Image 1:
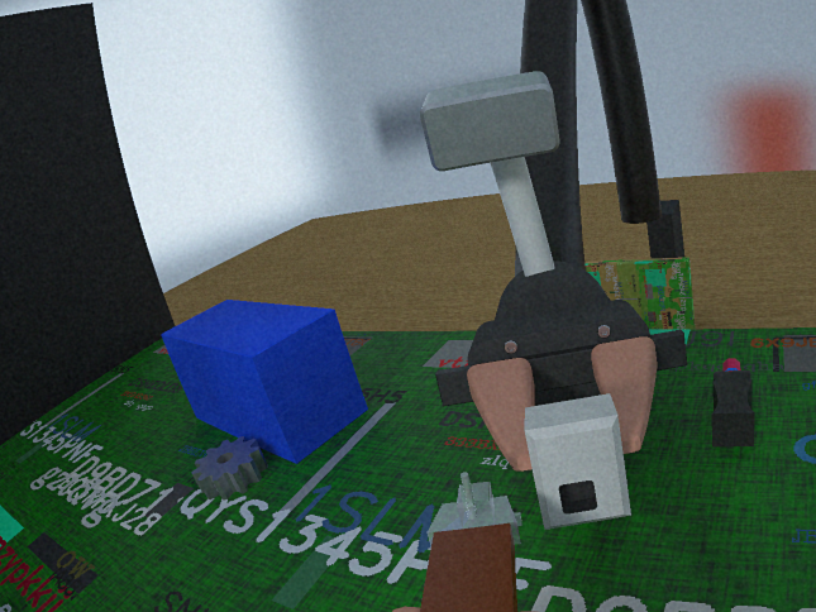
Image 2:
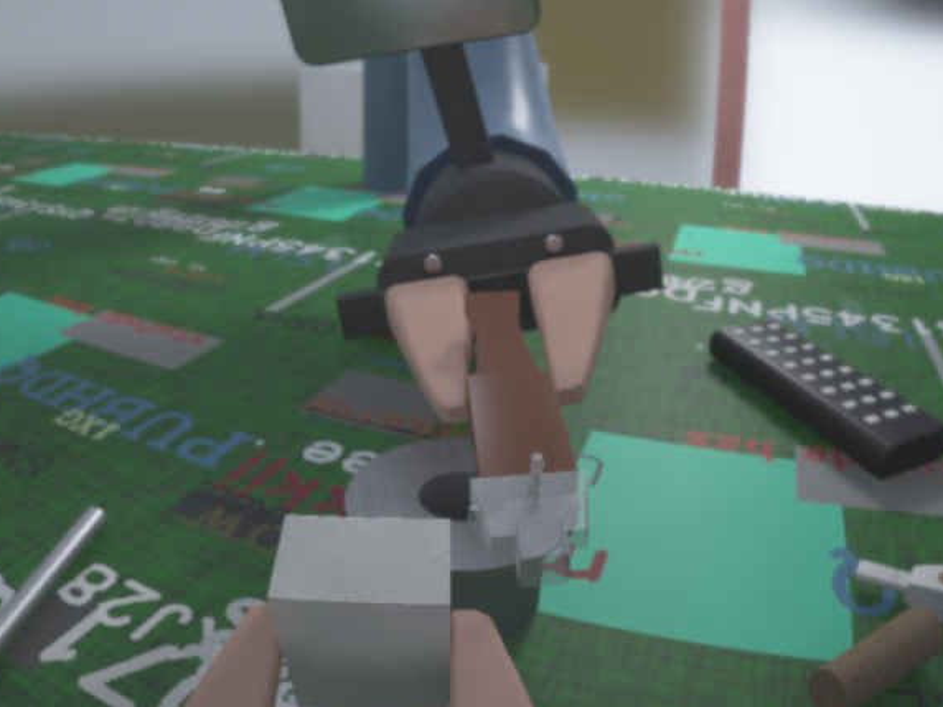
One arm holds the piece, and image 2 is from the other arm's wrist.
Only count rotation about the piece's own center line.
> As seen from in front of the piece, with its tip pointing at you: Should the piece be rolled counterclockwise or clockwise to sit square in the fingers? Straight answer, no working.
Counterclockwise

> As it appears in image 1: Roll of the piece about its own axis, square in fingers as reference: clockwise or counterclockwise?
Counterclockwise

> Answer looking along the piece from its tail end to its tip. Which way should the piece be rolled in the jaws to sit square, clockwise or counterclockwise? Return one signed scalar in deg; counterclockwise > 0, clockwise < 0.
-9
